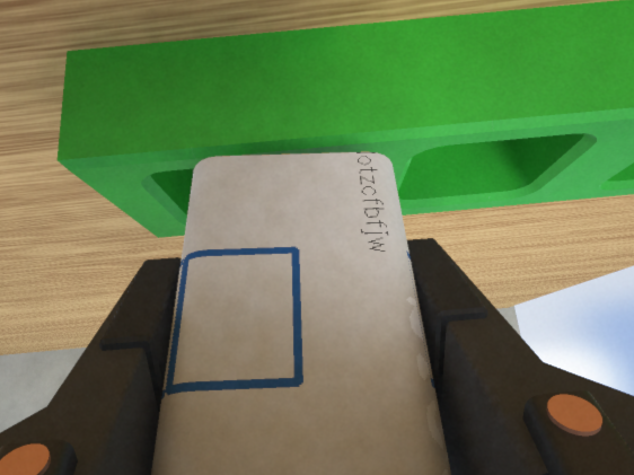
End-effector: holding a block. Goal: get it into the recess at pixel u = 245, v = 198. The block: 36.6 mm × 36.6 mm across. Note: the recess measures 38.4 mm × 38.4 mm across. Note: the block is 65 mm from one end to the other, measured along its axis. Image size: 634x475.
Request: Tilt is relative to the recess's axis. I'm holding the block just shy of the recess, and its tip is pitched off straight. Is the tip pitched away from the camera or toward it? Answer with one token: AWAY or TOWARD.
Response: AWAY
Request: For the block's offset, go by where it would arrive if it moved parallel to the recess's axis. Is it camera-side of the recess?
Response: Yes.
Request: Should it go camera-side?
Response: No.
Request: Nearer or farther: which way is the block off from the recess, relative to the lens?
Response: Nearer
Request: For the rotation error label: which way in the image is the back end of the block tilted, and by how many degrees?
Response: Left, 4°
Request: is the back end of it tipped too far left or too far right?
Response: left
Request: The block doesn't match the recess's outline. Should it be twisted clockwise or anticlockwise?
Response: anticlockwise
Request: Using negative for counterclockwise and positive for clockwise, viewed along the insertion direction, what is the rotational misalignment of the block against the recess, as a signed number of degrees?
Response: +3°
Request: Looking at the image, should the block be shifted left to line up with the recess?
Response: Yes
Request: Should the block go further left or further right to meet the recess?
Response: left
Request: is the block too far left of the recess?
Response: no
